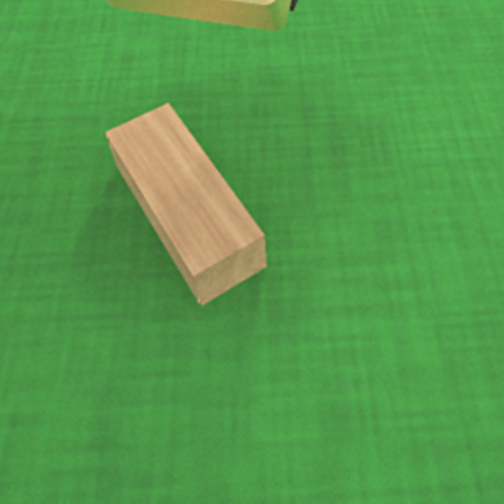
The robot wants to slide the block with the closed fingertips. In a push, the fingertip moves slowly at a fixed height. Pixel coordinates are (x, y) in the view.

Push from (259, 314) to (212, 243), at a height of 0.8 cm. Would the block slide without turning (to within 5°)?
Yes.
